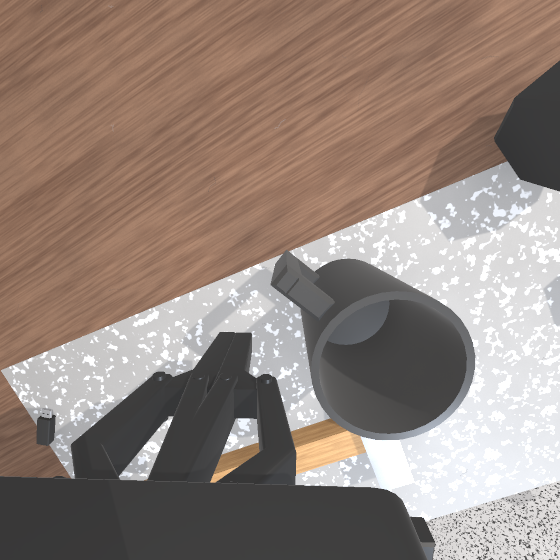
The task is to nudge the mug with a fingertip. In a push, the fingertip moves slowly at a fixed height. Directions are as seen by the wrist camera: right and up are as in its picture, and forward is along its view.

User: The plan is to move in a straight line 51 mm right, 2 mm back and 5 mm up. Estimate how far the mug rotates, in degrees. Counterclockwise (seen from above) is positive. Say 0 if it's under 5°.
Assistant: 0

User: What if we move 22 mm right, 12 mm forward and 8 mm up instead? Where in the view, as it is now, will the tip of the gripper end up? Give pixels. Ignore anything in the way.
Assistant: (275, 324)

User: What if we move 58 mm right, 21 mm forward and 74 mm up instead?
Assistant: (334, 217)

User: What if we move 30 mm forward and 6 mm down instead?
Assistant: (242, 341)

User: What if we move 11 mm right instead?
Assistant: (255, 342)

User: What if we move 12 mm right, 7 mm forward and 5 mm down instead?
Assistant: (258, 348)
